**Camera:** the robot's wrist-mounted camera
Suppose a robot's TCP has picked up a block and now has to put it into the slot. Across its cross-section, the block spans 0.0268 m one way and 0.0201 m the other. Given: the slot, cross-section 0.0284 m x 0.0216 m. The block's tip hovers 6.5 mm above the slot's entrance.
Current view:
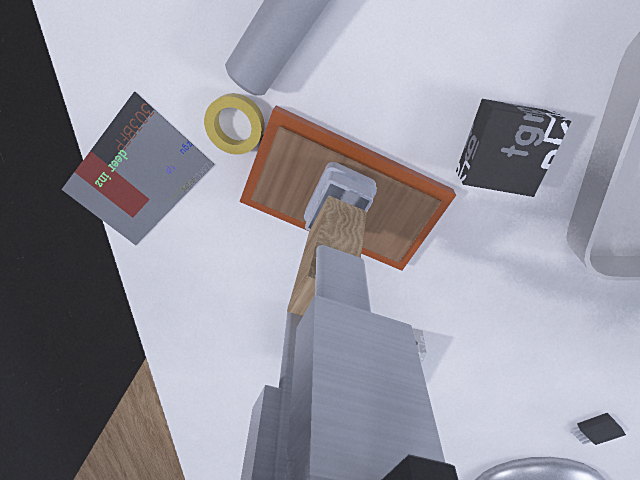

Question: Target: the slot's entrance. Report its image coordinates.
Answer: (338, 214)
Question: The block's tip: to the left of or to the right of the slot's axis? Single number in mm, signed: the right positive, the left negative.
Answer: 0
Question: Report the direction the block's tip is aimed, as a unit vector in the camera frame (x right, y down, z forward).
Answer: [0.16, -0.69, 0.70]
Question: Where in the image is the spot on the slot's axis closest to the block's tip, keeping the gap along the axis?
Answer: (337, 221)
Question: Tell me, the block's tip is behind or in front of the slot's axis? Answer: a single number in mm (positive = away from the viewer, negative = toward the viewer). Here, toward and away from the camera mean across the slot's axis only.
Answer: 0
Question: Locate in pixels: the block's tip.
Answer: (336, 221)
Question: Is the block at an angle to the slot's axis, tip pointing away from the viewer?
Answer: no
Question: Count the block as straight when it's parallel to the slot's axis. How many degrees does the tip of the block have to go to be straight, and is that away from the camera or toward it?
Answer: 12°, away from the camera
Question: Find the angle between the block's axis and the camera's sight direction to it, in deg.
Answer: 42°
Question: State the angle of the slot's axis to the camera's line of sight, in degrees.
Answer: 29°
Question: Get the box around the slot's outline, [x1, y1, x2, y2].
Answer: [308, 183, 369, 243]
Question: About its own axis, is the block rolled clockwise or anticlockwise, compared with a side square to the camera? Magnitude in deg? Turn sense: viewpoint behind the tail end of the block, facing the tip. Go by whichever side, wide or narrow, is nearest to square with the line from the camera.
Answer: clockwise, 14°
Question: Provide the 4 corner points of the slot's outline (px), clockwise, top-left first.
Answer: (330, 183), (369, 200), (345, 243), (308, 227)
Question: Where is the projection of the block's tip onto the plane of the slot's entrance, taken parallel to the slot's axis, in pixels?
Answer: (337, 215)
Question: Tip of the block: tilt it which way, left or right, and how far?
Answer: 4° to the left
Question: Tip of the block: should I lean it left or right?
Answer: Left.
